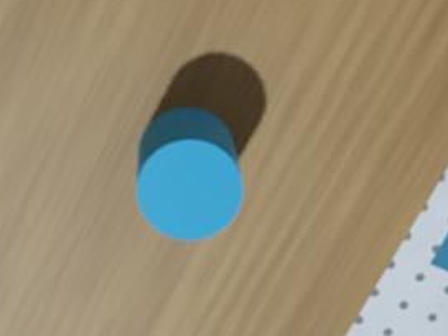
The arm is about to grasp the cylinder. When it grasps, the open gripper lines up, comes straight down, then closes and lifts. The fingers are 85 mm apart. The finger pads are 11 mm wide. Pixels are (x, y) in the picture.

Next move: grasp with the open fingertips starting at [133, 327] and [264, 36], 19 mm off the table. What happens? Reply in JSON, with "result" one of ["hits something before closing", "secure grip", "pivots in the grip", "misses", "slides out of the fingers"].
{"result": "secure grip"}
